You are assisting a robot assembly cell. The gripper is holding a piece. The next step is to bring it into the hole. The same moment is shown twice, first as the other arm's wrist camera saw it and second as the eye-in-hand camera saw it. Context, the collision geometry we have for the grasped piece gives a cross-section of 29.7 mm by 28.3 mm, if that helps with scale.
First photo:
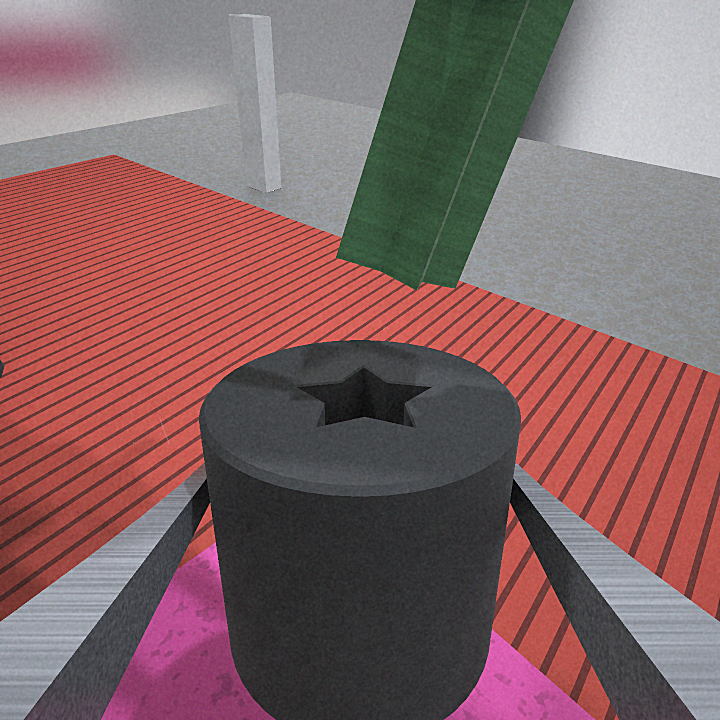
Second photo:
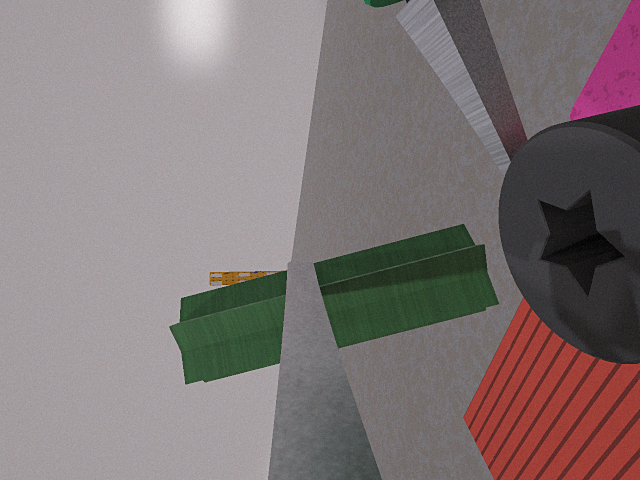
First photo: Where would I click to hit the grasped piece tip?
(391, 267)

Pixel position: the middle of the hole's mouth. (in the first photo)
(364, 395)

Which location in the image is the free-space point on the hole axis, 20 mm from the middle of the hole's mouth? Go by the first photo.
(364, 320)

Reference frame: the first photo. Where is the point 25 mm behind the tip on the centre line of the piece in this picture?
(431, 155)

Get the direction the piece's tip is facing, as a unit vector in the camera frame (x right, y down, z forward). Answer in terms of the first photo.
[-0.31, 0.88, 0.37]

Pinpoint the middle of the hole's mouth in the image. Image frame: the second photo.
(573, 241)

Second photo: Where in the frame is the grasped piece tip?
(479, 269)

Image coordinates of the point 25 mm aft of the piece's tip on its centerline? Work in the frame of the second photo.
(403, 288)

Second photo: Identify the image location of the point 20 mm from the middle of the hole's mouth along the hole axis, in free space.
(523, 257)

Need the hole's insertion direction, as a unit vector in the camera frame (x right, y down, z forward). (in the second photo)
[0.93, -0.25, 0.28]

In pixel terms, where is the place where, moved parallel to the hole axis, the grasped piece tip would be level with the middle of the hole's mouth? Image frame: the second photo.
(559, 243)

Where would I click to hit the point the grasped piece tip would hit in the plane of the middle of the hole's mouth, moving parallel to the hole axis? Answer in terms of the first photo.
(388, 395)

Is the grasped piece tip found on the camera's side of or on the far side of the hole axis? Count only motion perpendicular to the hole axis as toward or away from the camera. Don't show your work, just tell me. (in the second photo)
Far side

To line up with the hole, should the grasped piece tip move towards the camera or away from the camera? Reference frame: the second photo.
Towards

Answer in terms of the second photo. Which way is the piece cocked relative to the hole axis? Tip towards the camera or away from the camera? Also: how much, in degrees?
17.9° towards

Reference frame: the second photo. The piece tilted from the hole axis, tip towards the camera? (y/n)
Yes

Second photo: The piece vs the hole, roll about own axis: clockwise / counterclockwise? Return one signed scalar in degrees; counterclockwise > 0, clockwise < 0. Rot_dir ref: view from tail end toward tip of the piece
-19.5

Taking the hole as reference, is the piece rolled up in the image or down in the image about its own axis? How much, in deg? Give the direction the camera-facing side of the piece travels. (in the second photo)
19.5° down
